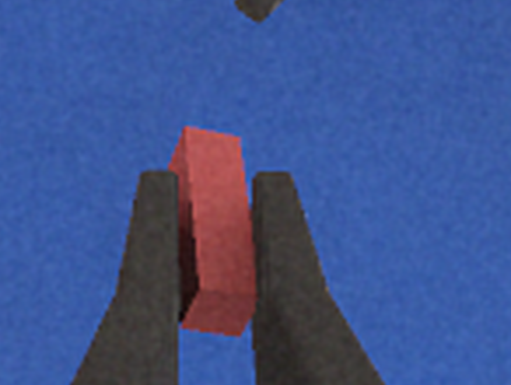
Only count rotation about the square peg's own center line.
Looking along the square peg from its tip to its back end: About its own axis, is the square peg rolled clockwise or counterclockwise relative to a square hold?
counterclockwise
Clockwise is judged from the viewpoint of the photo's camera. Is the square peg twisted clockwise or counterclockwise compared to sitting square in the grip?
clockwise
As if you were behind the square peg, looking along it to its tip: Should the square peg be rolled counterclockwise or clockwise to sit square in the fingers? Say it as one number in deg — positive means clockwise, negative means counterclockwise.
-16
